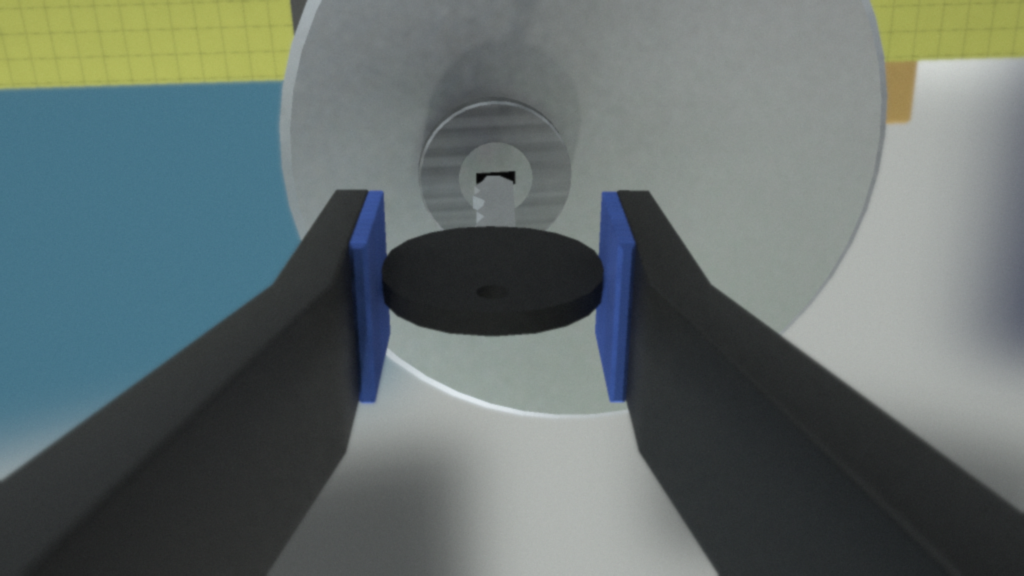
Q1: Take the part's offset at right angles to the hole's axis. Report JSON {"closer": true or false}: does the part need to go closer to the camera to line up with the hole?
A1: {"closer": false}
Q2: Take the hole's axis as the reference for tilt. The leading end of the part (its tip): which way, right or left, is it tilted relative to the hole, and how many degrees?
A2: Right, 5°
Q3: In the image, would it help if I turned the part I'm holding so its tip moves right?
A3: No
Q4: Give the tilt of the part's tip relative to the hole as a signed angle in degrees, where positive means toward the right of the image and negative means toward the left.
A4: +5°
